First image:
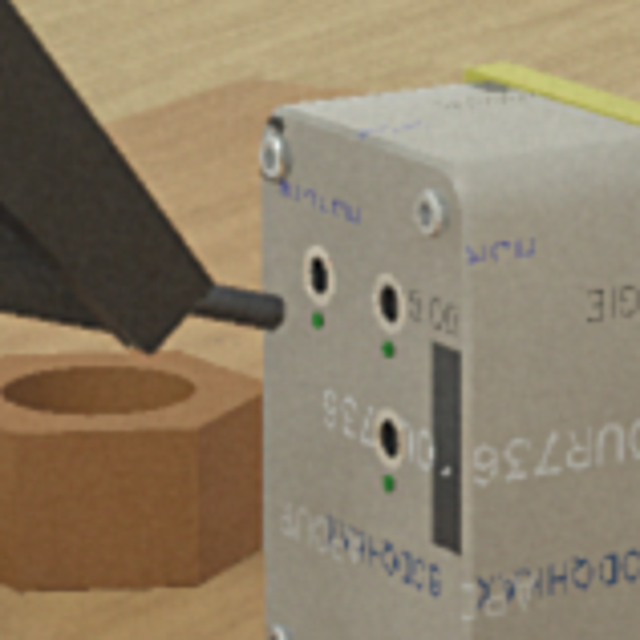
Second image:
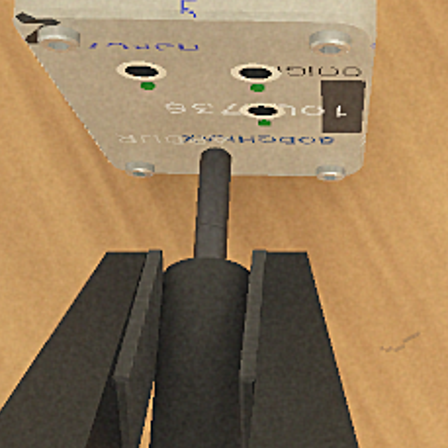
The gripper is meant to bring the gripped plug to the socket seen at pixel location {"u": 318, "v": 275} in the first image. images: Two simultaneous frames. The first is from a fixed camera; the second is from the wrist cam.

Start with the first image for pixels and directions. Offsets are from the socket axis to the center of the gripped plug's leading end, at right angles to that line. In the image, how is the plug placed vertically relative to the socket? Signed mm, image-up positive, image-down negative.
-3.5 mm

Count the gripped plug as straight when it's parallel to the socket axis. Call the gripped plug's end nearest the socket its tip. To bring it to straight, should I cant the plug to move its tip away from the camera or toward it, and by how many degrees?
Tip toward the camera, 6°

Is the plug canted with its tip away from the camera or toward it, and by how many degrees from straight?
Tip away from the camera, 6°

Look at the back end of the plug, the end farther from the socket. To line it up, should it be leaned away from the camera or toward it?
Away

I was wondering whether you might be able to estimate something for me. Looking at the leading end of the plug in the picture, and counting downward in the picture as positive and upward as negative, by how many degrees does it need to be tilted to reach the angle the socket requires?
-16°

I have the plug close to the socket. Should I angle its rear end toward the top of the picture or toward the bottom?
Bottom

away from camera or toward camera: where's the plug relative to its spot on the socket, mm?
toward camera, 9.5 mm

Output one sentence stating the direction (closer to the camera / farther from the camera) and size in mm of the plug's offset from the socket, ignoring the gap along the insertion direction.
The plug is 9.5 mm closer to the camera.

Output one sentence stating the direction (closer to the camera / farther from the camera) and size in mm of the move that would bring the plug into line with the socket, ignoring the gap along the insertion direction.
Move it 9.5 mm farther from the camera.
